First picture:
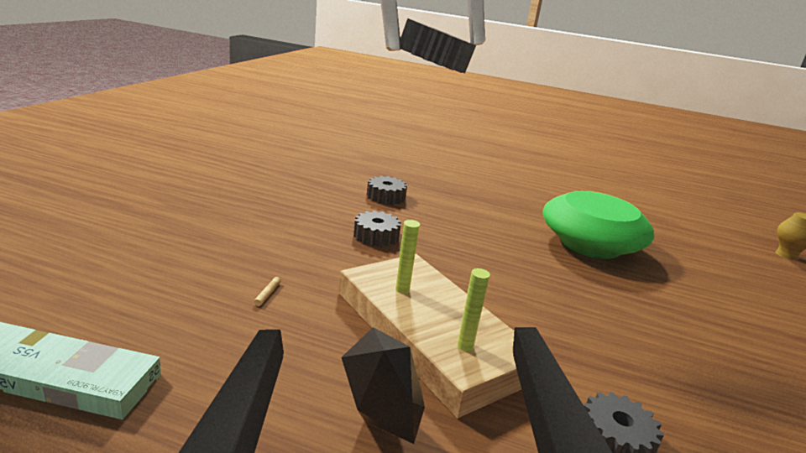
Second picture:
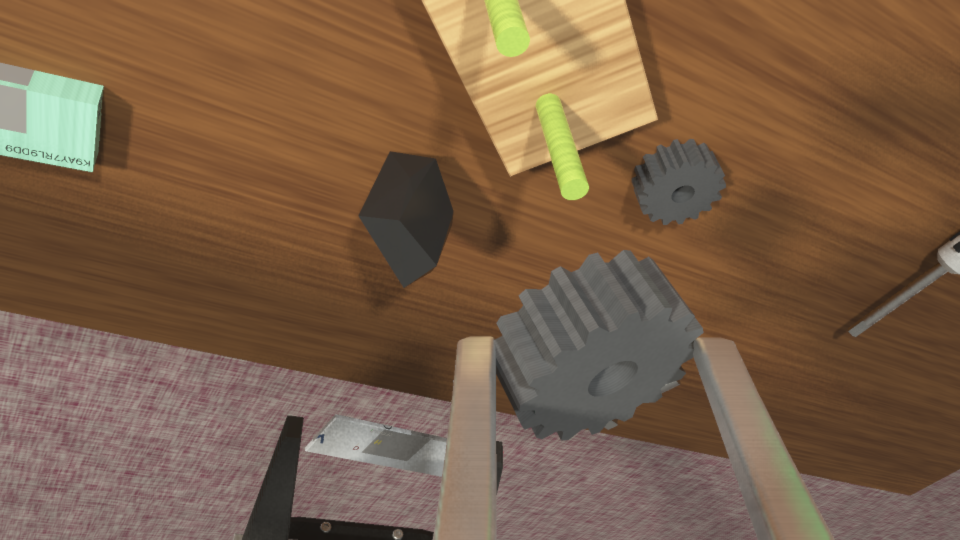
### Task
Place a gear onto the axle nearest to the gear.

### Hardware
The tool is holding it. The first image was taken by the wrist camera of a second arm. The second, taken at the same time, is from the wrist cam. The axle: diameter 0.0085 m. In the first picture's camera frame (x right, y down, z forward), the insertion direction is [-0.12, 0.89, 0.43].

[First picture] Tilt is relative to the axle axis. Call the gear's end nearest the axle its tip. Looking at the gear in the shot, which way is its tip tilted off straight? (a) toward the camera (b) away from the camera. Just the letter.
a
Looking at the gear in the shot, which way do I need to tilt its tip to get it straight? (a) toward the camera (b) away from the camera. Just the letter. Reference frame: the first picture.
b
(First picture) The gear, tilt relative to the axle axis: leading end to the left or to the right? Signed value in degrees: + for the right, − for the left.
-13.4
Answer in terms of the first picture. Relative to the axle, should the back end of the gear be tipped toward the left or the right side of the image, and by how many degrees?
Toward the left side, 13.4 degrees
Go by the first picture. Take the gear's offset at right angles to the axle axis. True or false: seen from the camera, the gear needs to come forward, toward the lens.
False
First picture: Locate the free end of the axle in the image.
(411, 223)
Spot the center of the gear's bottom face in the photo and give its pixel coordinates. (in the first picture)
(431, 59)
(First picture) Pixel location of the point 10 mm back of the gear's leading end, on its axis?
(439, 38)
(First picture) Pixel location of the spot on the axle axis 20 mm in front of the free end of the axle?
(416, 189)
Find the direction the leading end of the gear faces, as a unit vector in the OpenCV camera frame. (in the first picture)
[-0.35, 0.87, 0.35]
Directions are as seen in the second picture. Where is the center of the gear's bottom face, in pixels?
(577, 320)
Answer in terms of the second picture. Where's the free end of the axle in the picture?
(513, 41)
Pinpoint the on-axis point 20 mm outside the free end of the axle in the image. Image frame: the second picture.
(526, 89)
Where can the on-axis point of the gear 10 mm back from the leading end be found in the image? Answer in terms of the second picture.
(603, 363)
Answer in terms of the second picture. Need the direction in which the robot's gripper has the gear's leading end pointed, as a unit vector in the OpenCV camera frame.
[-0.37, -0.69, 0.62]
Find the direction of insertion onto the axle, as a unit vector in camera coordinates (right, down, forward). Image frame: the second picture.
[-0.13, -0.74, 0.66]
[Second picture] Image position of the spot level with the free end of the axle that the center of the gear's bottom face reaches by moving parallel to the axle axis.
(503, 49)
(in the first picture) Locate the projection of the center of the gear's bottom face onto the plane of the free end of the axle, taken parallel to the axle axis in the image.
(408, 224)
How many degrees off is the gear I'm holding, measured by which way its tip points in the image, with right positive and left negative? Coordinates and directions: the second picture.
-13.8°
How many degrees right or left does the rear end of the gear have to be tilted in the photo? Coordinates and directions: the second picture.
13.8° left.
